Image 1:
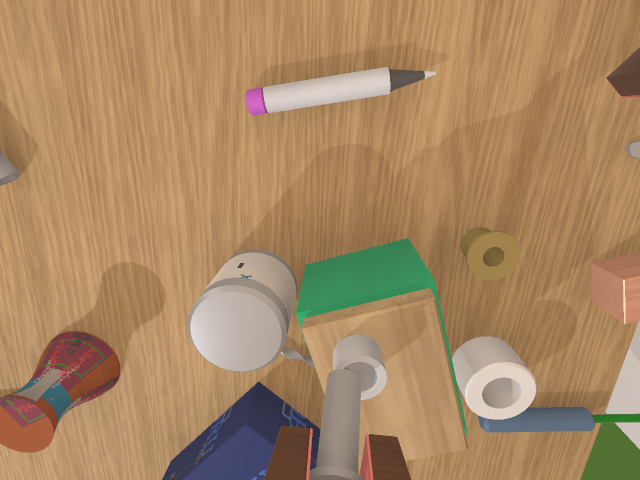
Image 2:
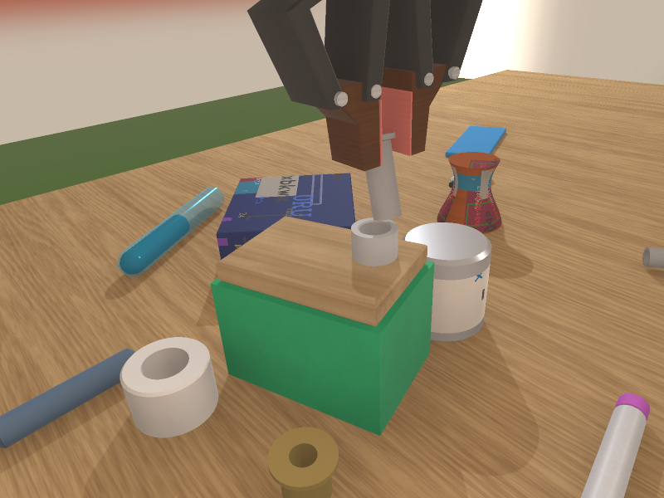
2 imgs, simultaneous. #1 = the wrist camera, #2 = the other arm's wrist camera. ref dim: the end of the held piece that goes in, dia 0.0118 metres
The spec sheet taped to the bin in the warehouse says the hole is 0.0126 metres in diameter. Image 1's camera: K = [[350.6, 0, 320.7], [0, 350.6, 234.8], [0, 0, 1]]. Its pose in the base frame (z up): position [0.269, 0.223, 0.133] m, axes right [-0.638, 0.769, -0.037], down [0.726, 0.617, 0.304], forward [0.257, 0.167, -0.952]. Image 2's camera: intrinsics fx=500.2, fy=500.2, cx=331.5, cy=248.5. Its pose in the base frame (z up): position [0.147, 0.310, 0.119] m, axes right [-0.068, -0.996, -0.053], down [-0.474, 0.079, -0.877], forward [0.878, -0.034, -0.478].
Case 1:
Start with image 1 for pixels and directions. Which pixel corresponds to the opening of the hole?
[359, 378]
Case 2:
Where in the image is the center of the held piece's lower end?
[344, 379]
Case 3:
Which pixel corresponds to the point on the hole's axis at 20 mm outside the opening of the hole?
[364, 424]
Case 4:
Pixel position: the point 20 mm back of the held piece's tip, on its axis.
[339, 439]
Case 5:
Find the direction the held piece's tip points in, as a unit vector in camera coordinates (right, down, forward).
[0.13, -0.56, 0.82]
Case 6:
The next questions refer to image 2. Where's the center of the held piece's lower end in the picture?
[387, 217]
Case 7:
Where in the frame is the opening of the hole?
[374, 227]
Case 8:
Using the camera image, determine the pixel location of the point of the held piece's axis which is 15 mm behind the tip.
[381, 180]
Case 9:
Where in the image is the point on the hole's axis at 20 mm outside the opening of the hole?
[373, 181]
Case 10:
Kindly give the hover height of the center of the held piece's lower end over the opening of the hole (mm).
3.3
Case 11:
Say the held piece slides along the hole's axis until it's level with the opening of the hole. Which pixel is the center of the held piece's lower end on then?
[387, 224]
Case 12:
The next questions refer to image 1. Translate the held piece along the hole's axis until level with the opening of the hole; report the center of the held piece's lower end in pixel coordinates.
[343, 372]
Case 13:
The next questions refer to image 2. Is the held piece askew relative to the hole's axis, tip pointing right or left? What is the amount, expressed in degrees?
9 degrees right
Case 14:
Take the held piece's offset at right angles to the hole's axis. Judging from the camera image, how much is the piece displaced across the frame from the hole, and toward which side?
5.4 mm toward the right
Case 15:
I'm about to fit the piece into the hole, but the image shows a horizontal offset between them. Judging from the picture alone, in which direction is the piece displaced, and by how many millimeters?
Right, 5.4 mm.
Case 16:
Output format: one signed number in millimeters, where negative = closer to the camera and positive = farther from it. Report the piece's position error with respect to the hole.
2.8
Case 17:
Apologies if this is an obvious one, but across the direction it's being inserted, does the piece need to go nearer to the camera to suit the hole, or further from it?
nearer
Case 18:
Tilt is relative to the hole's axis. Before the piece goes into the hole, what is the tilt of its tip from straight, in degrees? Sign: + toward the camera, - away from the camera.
+15°
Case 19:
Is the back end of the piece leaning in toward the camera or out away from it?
away
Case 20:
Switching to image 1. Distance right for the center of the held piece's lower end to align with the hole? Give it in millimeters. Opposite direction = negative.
+5.5
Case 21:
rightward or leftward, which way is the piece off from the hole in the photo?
leftward
